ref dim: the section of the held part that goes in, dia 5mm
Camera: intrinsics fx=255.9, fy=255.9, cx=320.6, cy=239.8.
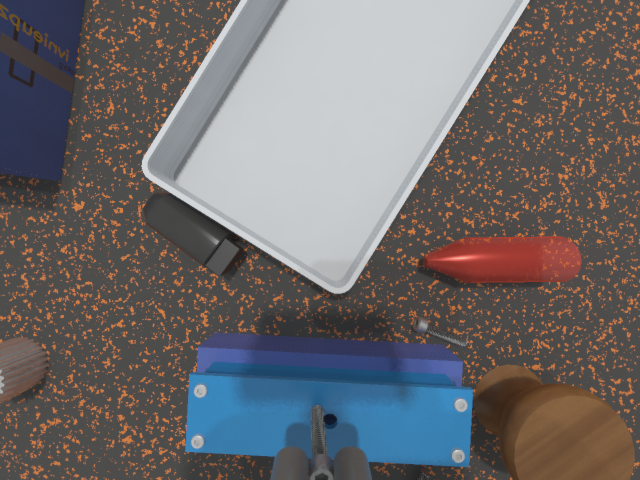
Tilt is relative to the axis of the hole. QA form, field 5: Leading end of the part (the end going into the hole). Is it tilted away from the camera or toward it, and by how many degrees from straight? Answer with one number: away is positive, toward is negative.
-5°
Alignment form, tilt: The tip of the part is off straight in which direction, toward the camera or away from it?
The tip is off straight by 5° toward the camera.
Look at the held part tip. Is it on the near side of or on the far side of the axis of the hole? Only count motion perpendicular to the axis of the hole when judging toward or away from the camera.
Near side
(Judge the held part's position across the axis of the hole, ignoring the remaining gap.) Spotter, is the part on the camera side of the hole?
Yes
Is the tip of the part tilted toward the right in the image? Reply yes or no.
no
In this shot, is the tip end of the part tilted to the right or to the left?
It's tilted to the left.
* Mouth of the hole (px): (329, 421)
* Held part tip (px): (316, 410)
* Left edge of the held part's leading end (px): (310, 410)
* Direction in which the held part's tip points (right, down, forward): [-0.07, -0.09, 0.99]
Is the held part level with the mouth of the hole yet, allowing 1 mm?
Yes
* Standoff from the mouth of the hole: 0.4 mm
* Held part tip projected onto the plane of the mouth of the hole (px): (316, 409)
